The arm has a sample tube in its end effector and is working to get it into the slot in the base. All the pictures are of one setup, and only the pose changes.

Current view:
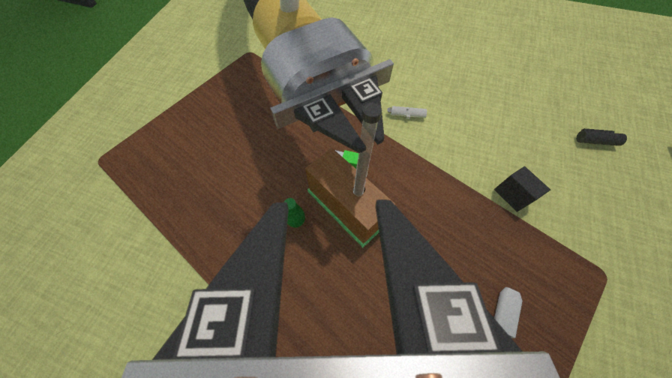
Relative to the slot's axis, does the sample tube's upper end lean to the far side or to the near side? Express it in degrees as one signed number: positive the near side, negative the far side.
-2.8
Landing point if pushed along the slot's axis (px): [358, 192]
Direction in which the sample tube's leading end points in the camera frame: [0.02, 0.48, 0.88]

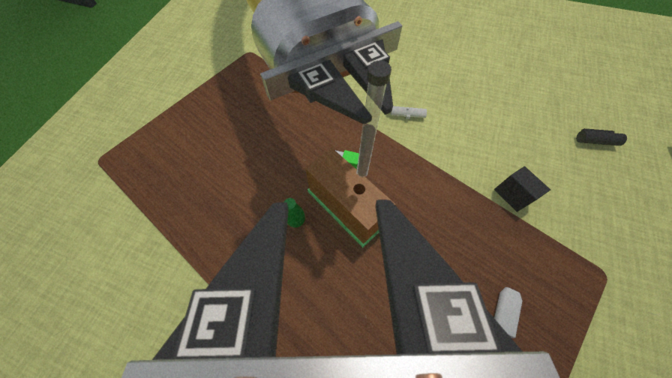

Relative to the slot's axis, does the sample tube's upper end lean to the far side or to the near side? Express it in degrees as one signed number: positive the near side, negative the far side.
0.0
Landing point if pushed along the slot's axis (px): [359, 189]
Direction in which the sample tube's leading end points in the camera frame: [0.03, 0.44, 0.90]

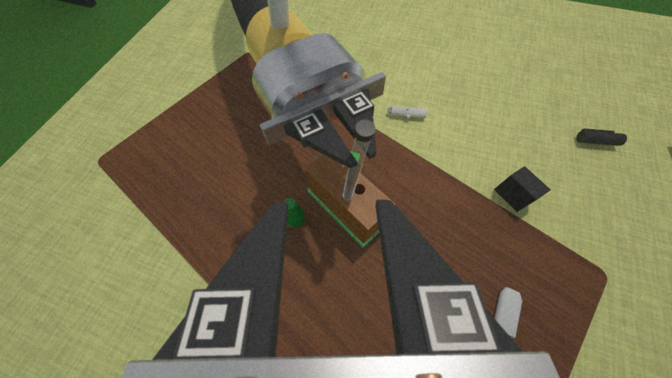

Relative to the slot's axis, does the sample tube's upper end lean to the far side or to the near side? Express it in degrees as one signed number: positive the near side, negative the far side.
2.5
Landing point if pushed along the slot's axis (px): [347, 197]
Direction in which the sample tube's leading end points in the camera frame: [-0.03, 0.39, 0.92]

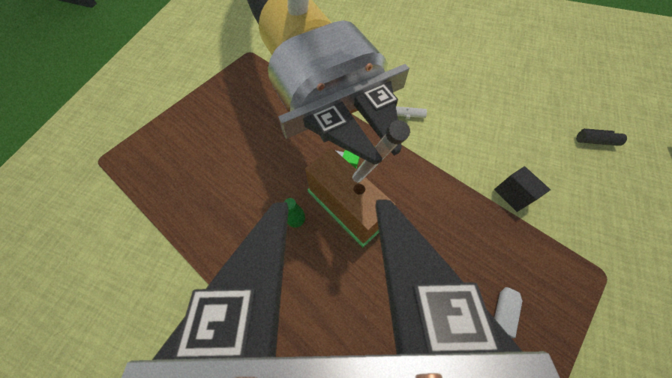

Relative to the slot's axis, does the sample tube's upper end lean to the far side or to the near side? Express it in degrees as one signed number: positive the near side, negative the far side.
13.0
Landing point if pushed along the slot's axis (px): [356, 184]
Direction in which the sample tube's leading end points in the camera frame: [-0.11, 0.20, 0.97]

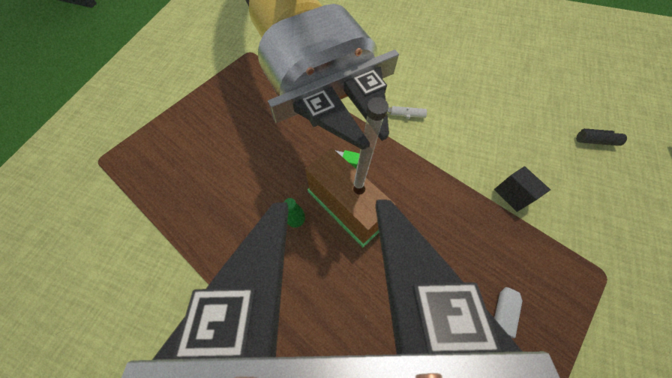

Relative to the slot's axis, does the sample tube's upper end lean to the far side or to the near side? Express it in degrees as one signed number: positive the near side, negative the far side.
2.5
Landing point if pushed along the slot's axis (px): [357, 189]
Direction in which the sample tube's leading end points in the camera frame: [0.00, 0.40, 0.92]

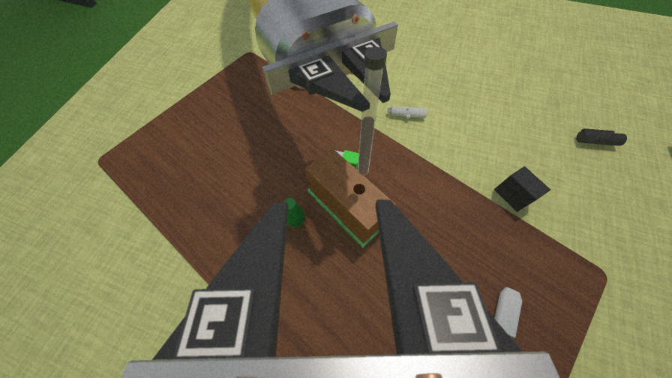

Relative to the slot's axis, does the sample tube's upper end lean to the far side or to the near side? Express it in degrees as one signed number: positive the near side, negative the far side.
-5.2
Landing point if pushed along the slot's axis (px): [360, 187]
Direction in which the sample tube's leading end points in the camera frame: [0.05, 0.52, 0.85]

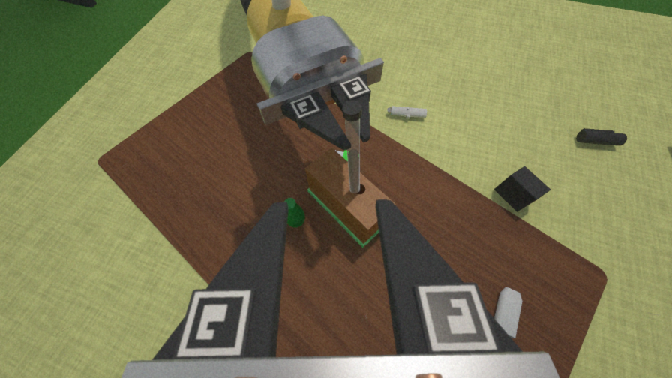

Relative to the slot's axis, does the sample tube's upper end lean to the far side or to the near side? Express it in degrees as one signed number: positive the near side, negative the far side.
-0.8
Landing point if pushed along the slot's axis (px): [354, 191]
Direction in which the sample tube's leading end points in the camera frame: [0.10, 0.46, 0.88]

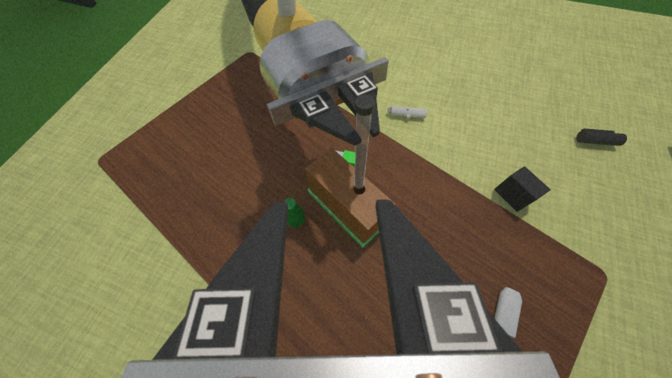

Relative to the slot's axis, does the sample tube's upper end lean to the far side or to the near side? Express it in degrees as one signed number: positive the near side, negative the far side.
-0.3
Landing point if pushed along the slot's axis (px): [358, 186]
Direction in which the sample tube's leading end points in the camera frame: [0.07, 0.45, 0.89]
